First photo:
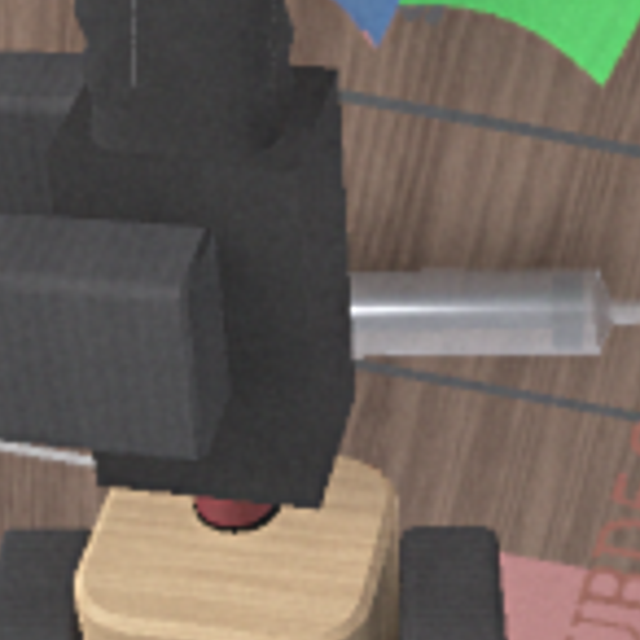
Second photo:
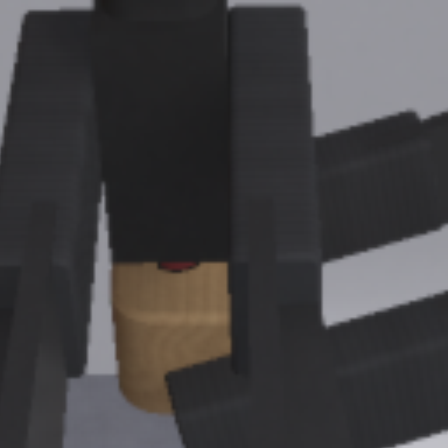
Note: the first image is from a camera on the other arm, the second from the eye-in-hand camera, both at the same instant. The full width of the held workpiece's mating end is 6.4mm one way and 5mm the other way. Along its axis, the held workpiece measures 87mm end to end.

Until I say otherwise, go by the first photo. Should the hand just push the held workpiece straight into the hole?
Yes. It's lined up and straight, so slide it straight in.
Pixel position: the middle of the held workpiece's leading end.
(234, 500)
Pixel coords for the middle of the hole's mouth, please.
(238, 502)
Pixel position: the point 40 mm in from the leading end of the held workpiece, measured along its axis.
(191, 79)
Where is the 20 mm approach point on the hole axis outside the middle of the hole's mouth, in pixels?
(218, 309)
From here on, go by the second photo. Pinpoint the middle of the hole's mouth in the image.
(177, 251)
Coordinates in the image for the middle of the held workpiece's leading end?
(176, 251)
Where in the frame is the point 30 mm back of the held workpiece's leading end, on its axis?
(163, 42)
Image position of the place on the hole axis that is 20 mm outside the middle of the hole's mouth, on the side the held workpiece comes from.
(169, 116)
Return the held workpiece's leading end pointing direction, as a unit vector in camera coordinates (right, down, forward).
[0.01, 0.81, 0.59]
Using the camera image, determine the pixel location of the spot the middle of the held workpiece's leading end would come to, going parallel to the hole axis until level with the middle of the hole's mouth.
(176, 252)
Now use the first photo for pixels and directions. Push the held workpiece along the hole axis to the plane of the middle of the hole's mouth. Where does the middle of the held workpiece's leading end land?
(235, 502)
